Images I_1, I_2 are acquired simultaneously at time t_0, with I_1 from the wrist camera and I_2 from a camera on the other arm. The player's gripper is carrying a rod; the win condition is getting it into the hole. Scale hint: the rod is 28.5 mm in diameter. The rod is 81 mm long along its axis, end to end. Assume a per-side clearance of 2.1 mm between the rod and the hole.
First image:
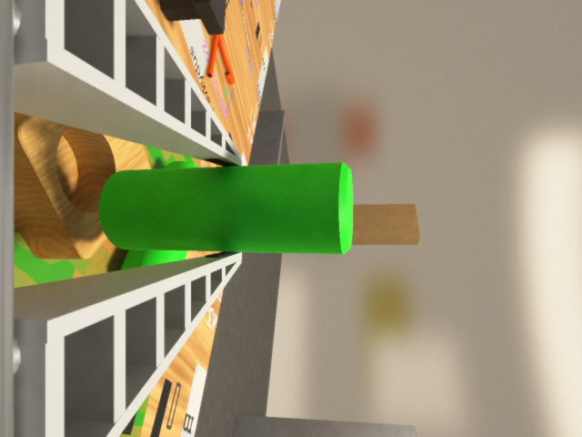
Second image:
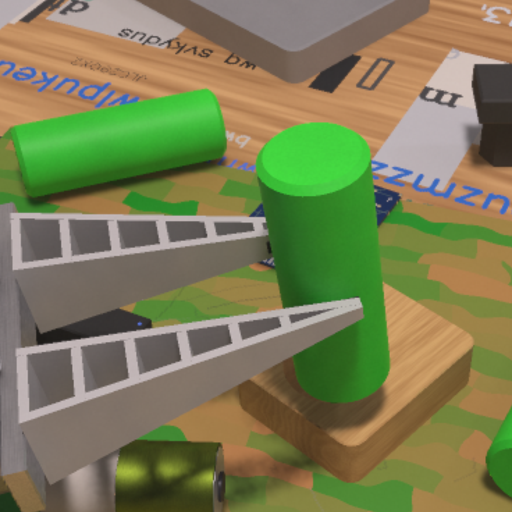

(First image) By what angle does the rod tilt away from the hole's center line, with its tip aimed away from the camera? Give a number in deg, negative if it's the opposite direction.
6

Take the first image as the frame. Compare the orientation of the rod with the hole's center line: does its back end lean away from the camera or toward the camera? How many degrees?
6° toward

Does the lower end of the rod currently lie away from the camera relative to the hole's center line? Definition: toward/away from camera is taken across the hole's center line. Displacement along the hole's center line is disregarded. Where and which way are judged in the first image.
no

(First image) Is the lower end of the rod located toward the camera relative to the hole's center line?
yes

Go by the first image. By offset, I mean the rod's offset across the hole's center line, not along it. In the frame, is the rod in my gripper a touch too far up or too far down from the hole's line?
down

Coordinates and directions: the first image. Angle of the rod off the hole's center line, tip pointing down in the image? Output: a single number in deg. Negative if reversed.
0

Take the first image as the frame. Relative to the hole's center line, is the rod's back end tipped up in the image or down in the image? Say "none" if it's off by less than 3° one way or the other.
none
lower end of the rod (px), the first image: (123, 209)
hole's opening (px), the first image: (89, 168)
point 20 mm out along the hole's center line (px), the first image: (140, 166)
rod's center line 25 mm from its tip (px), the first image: (185, 209)
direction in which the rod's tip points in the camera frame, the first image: [-0.97, 0.00, 0.24]
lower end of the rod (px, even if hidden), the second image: (343, 370)
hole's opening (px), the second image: (334, 364)
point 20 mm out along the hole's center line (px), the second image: (334, 319)
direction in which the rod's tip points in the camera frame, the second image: [0.10, 0.66, 0.74]
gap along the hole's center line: 13.8 mm
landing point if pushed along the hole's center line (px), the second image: (342, 400)
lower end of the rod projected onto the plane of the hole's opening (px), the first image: (88, 210)
